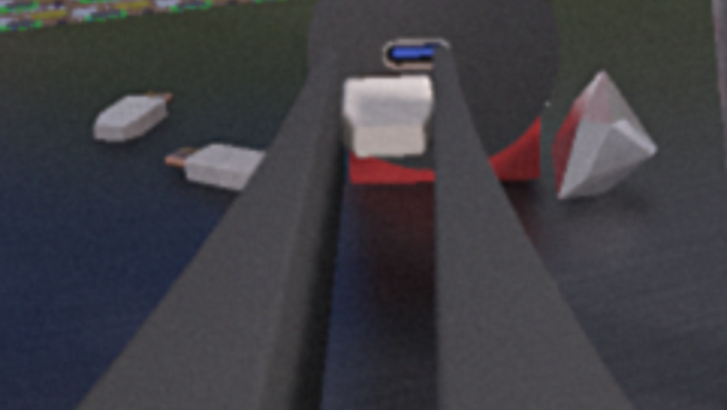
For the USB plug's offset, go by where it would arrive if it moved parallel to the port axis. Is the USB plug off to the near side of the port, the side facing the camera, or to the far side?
far
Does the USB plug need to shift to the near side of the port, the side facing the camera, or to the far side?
near
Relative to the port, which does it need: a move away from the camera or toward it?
toward
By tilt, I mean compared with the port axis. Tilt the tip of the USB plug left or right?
Right
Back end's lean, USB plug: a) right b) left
a
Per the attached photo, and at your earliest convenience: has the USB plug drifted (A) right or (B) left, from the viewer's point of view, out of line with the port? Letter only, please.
B
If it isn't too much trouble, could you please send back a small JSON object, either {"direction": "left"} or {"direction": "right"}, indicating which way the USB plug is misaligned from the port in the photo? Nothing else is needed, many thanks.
{"direction": "left"}
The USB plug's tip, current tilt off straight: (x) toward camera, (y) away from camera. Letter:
y
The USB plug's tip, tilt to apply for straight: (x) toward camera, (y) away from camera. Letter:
x
